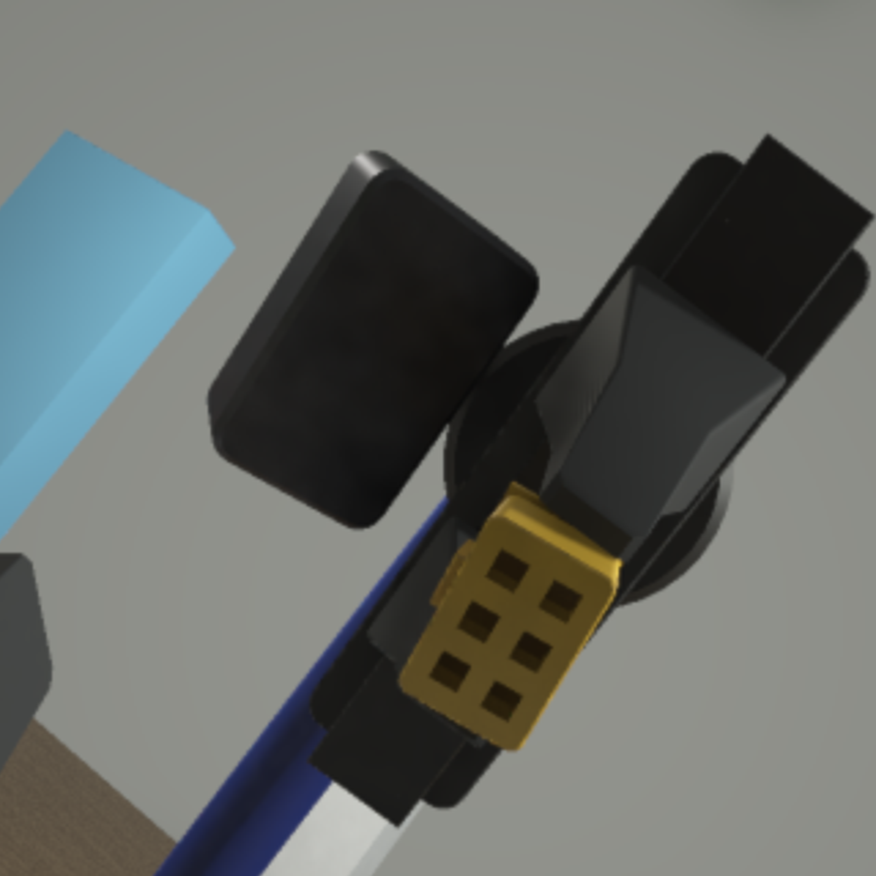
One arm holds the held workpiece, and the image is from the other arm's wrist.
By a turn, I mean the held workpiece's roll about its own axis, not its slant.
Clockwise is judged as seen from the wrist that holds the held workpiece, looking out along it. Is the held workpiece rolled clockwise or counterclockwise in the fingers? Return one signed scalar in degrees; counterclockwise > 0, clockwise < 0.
-7
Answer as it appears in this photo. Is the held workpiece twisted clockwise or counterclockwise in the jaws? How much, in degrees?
counterclockwise, 7 degrees
